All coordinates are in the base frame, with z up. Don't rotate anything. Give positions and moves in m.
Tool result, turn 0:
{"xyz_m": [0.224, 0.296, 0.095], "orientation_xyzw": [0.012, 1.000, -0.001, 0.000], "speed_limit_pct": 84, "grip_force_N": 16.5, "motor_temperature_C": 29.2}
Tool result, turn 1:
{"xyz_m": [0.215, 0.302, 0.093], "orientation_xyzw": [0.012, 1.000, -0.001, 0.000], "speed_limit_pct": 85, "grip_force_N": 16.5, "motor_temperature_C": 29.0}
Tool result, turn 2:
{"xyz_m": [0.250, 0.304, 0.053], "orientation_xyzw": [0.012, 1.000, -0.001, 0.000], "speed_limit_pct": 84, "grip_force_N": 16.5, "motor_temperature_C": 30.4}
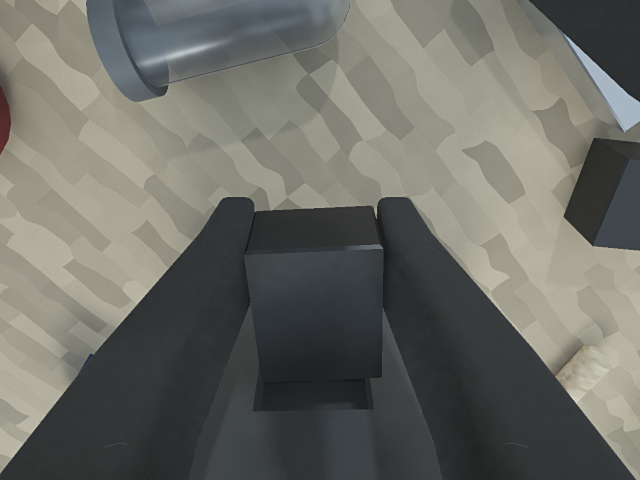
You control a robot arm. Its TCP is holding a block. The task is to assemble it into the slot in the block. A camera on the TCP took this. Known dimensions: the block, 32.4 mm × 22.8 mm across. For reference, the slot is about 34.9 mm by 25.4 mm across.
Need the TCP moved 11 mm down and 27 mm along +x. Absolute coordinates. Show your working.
Now at [0.250, 0.304, 0.053]
Move by [0.027, 0.000, -0.011]
x: 0.250 + 0.027 = 0.277
y: 0.304 + 0.000 = 0.304
z: 0.053 - 0.011 = 0.042
Final answer: [0.277, 0.304, 0.042]
